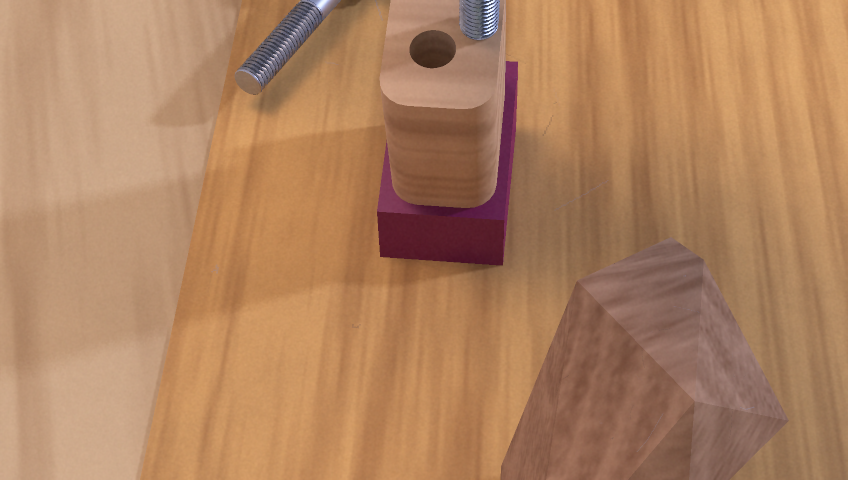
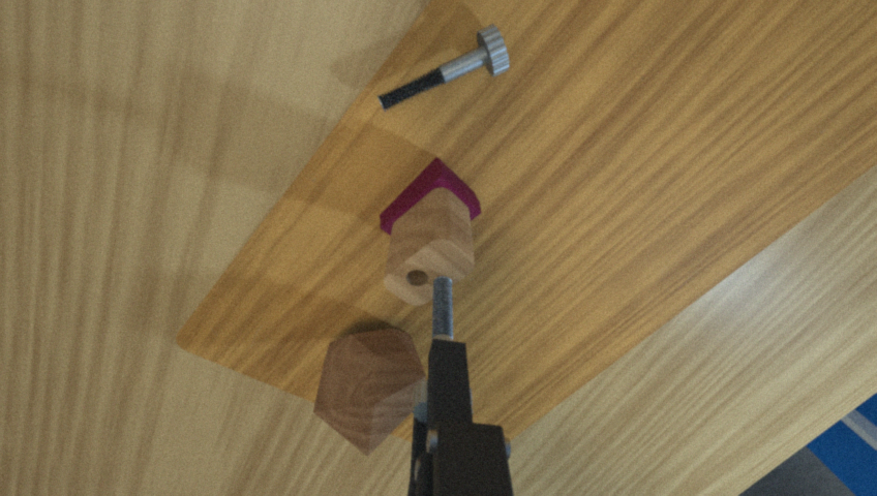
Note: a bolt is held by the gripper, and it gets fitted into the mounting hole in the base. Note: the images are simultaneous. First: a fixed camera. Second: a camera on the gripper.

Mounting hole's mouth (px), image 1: [432, 49]
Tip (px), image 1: [478, 25]
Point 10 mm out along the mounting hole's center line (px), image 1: [430, 18]
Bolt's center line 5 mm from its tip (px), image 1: [479, 10]
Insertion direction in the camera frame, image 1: [0.04, 0.48, 0.88]
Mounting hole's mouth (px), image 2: [417, 278]
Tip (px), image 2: [442, 282]
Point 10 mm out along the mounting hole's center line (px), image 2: [416, 295]
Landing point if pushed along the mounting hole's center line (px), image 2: [442, 281]
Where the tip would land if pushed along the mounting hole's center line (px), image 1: [478, 26]
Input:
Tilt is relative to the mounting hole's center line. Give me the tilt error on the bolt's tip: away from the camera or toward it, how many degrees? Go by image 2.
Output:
Toward the camera, 3°
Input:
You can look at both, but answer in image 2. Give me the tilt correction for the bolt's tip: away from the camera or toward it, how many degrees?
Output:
Away from the camera, 3°
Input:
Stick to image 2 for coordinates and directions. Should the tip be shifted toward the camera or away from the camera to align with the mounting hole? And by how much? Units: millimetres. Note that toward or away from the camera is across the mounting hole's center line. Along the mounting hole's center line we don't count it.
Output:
Toward, 1.5 mm
